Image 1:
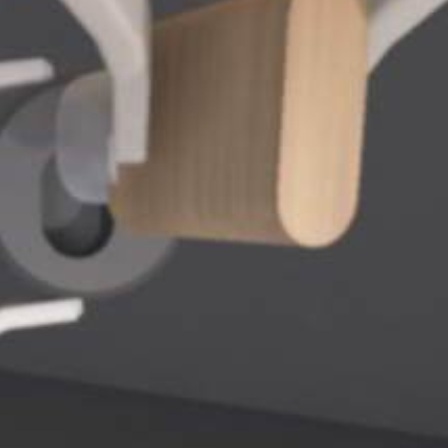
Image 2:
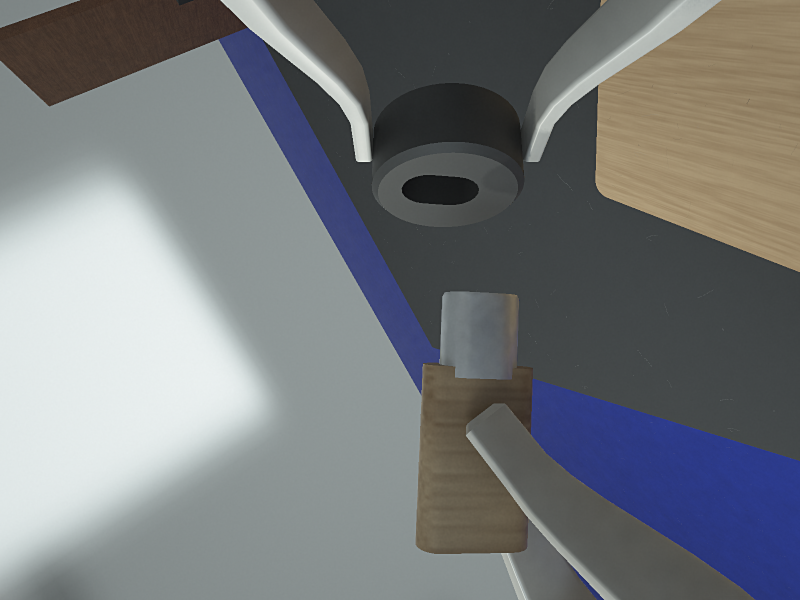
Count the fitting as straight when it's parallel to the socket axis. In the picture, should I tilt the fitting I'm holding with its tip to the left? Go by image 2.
Yes
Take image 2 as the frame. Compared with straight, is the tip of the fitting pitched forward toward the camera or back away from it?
The tip is pitched forward toward the camera.
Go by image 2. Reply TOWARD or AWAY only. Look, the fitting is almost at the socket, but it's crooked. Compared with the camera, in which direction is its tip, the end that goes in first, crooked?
TOWARD
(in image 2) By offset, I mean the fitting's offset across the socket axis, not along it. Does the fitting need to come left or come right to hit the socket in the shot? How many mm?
Left, 11.2 mm
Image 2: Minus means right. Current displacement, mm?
-11.2 mm
